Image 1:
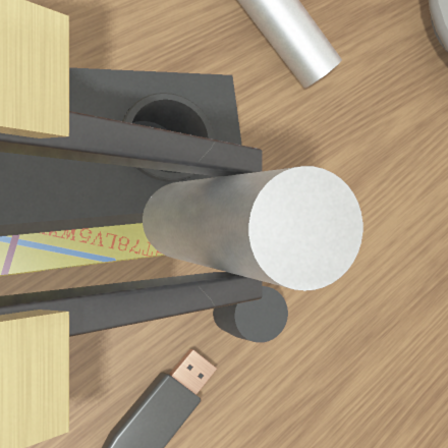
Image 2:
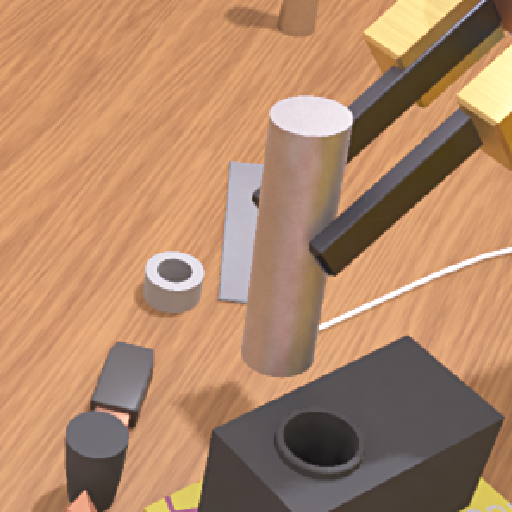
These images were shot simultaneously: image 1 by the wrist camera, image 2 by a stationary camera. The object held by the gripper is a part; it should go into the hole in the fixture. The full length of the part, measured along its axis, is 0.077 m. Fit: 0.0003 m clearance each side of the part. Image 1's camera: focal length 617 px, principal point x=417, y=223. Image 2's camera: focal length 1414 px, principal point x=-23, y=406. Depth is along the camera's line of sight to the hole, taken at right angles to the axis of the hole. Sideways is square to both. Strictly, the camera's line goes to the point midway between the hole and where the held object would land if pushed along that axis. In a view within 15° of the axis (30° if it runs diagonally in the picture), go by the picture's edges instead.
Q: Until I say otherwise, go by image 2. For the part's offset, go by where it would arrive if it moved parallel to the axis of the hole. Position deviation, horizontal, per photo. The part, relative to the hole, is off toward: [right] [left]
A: Left
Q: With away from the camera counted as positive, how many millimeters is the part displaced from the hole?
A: 18.2 mm
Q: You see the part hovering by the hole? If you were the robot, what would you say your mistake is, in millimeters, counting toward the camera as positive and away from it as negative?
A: -18.2 mm
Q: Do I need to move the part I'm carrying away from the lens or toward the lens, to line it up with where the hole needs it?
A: I need to move it toward the lens.
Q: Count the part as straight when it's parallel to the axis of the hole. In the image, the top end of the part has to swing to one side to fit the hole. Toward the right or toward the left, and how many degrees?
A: Toward the right, 3.6°
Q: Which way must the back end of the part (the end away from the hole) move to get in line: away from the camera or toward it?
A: Toward it
